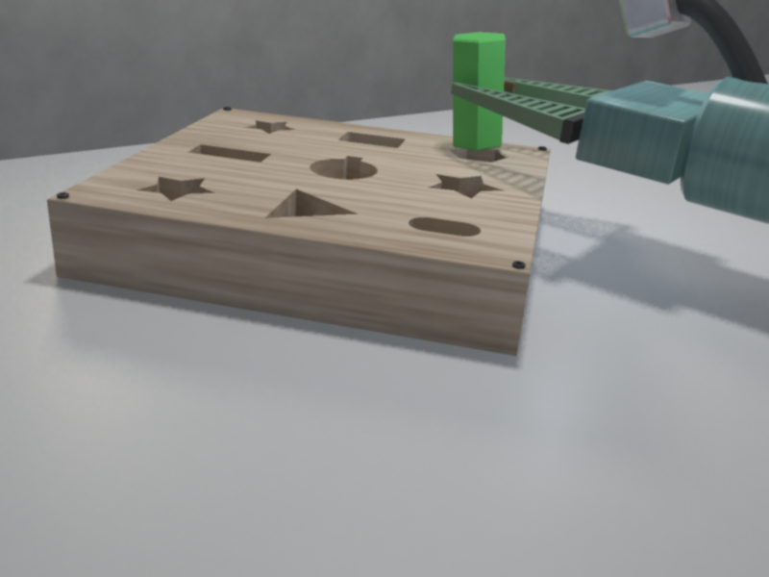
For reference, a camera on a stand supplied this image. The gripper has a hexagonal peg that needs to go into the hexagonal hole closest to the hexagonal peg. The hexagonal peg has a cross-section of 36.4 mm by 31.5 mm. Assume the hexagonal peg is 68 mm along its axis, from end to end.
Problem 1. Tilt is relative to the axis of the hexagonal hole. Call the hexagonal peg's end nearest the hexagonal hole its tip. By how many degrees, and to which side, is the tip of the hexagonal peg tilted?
6° to the right
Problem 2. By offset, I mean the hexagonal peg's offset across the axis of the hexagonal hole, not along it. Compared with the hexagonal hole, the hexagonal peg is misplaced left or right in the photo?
Left
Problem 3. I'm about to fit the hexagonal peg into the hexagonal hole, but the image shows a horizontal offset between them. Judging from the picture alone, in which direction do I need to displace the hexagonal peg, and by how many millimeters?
Right, 1.5 mm.
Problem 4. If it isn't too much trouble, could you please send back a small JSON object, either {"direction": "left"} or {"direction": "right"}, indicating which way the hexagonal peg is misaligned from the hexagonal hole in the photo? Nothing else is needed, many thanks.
{"direction": "left"}
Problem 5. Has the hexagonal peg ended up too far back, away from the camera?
Yes
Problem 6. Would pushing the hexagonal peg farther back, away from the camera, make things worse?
Yes
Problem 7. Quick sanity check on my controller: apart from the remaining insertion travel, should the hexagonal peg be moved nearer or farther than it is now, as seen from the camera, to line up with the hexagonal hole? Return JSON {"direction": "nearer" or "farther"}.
{"direction": "nearer"}
